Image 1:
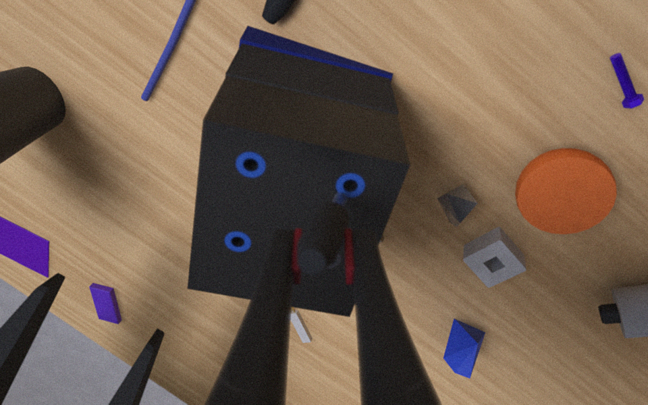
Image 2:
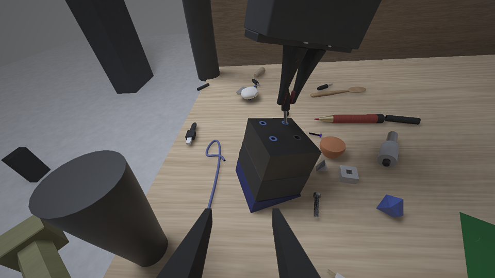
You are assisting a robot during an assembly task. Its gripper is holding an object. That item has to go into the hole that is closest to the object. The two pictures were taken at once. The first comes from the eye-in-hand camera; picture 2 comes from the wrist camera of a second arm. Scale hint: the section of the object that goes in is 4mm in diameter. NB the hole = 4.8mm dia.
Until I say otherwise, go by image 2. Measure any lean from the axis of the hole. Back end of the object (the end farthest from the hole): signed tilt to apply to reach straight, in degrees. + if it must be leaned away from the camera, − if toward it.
-3°

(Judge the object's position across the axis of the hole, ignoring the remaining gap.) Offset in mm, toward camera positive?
4.4 mm

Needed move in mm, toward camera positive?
-4.4 mm

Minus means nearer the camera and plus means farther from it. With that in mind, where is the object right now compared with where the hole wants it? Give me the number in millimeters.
-4.4 mm

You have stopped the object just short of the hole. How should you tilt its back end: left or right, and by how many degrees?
Right, 18°

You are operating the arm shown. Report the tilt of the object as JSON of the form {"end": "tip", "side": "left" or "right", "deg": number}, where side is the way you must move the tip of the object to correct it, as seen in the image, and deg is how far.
{"end": "tip", "side": "left", "deg": 18}
